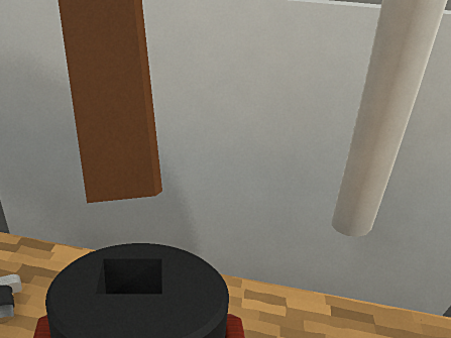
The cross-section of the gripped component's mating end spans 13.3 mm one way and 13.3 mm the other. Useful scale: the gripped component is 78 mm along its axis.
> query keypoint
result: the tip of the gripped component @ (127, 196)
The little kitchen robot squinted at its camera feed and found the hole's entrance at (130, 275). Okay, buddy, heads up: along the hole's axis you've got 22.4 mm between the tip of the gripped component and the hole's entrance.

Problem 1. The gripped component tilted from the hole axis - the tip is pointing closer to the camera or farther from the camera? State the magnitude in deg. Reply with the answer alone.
Closer, 19 degrees
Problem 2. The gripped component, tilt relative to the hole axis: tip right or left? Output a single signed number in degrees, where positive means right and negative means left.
5
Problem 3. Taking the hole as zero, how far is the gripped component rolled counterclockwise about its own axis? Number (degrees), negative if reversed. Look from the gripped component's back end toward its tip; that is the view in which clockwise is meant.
-5
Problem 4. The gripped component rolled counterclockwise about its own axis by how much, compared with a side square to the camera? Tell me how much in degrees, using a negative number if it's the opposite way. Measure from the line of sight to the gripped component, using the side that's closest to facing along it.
-11
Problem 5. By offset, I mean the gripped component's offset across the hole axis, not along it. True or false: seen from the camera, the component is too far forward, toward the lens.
True
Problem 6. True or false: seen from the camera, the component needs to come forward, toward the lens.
False
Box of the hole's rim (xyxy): [95, 258, 162, 293]
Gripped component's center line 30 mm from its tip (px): (107, 40)
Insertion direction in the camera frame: [0.00, 0.87, 0.49]
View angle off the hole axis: 56 degrees
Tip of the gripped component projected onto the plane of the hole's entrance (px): (130, 286)
